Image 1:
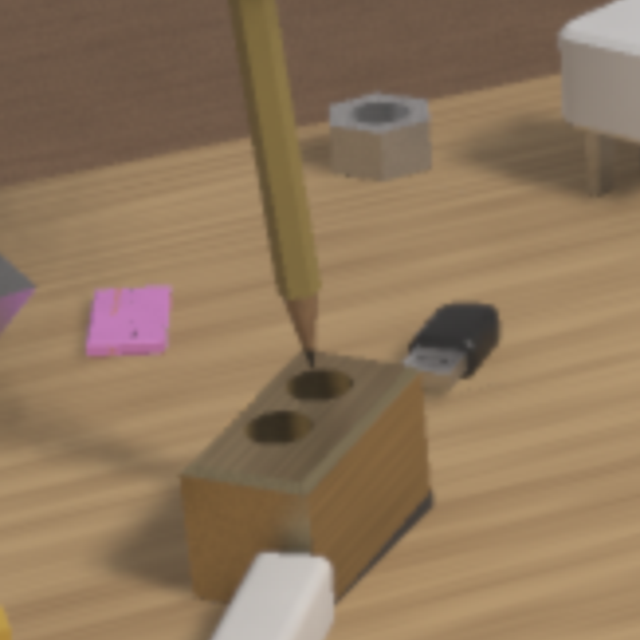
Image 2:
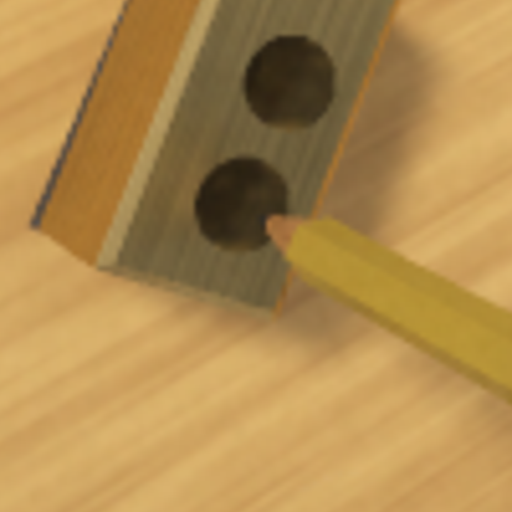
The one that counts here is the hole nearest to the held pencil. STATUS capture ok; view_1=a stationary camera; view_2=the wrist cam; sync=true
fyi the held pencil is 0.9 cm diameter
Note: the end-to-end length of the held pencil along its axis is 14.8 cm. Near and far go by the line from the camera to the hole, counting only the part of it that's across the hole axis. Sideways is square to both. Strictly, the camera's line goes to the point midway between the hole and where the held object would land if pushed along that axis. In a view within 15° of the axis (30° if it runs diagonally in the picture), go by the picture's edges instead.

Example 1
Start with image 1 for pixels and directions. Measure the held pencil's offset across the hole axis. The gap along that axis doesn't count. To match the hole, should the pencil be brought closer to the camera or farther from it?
Closer

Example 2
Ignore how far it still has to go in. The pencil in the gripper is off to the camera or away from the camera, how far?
Away from the camera, 1.4 mm.

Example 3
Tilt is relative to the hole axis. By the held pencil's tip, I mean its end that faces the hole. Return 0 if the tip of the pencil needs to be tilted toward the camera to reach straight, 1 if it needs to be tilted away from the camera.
1

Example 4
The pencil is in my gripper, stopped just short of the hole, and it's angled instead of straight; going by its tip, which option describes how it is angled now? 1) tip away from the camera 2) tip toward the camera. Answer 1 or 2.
2

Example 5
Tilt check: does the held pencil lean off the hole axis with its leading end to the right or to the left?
right

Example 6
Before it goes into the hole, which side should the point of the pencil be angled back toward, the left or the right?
It should be angled back toward the left.
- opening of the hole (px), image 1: (319, 385)
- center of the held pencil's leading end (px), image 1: (312, 366)
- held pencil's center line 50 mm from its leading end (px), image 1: (273, 132)
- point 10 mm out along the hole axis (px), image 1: (314, 340)
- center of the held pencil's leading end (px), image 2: (261, 218)
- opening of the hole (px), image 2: (242, 205)
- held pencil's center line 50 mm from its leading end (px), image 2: (450, 324)
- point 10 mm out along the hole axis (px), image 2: (270, 218)
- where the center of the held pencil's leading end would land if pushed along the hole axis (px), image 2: (251, 213)
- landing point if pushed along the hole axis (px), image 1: (313, 382)
